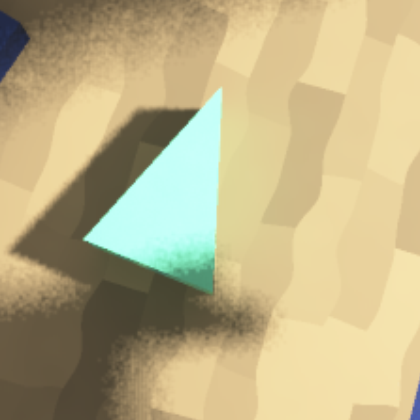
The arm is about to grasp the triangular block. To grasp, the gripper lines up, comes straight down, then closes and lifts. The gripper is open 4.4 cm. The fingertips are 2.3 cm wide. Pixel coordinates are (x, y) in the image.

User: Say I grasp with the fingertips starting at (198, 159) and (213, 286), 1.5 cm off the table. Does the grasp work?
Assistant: No
